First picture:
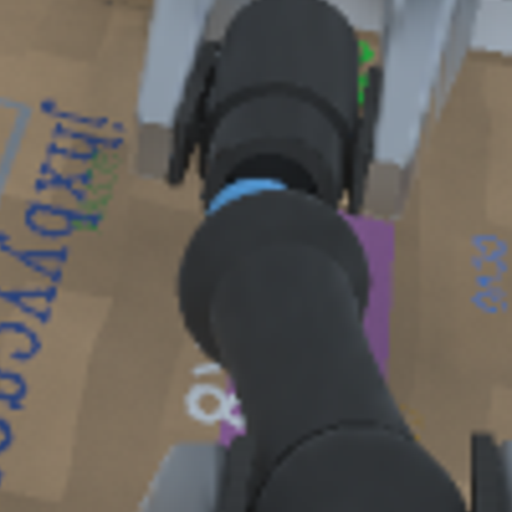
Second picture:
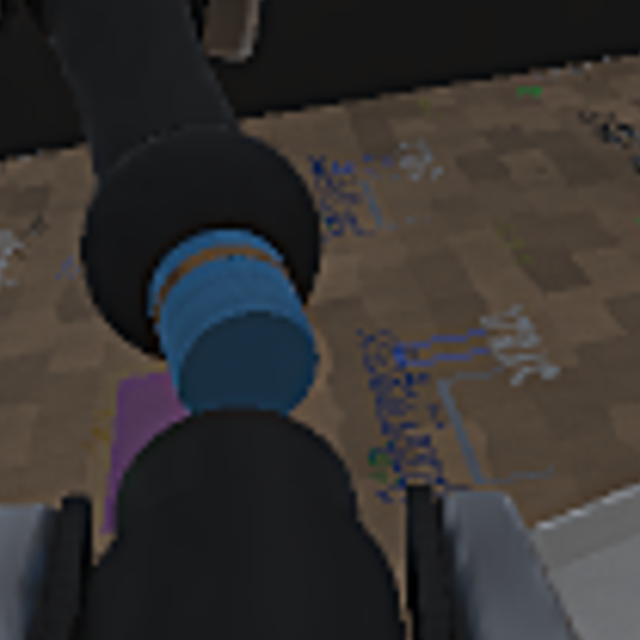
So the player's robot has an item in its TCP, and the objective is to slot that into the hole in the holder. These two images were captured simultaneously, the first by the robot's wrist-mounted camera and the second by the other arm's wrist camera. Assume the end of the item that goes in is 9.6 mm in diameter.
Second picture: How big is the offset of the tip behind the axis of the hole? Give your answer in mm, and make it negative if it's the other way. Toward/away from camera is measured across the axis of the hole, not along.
-2.6
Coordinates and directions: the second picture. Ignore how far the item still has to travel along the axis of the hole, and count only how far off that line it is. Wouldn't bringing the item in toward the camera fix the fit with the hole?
No
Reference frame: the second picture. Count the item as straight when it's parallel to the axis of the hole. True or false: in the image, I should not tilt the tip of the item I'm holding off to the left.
False
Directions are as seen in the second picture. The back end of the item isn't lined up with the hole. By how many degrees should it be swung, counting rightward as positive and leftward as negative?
+10°
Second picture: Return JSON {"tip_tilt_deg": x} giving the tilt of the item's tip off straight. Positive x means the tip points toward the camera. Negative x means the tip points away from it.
{"tip_tilt_deg": -7}
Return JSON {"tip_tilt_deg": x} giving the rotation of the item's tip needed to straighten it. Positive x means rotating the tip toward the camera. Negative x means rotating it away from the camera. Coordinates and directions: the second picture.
{"tip_tilt_deg": 7}
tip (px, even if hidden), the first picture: [253, 223]
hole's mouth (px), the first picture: [270, 198]
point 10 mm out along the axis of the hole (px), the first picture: [264, 240]
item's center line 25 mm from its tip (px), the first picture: [288, 327]
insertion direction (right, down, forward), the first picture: [0.01, -0.29, 0.96]
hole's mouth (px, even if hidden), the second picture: [236, 513]
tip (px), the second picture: [248, 372]
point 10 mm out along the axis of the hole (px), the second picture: [230, 426]
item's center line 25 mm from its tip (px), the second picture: [177, 179]
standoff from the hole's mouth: 12.1 mm
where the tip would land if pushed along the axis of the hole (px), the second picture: [256, 473]
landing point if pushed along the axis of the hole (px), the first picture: [261, 173]
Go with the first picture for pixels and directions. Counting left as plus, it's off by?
1.3 mm
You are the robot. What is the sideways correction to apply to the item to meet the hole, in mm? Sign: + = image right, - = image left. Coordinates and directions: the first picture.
+1.3 mm
